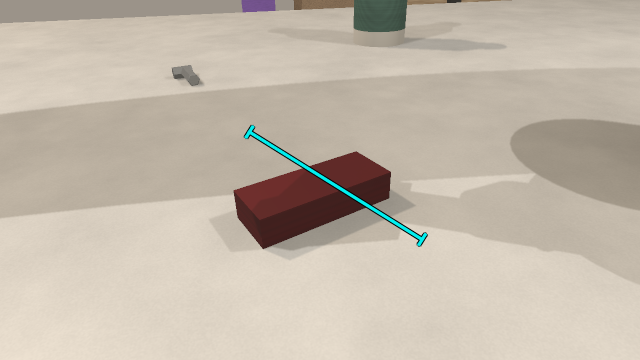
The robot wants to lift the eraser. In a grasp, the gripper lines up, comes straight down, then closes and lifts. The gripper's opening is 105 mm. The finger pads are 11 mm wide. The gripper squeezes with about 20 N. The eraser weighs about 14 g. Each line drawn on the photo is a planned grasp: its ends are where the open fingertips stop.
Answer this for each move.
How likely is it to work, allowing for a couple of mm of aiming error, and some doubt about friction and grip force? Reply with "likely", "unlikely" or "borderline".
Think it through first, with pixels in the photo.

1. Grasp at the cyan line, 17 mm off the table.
Open fingertips: (249, 131) and (422, 239)
Way in: clear.
Between the pads: nothing. They close 4 mm short of it.
Answer: unlikely
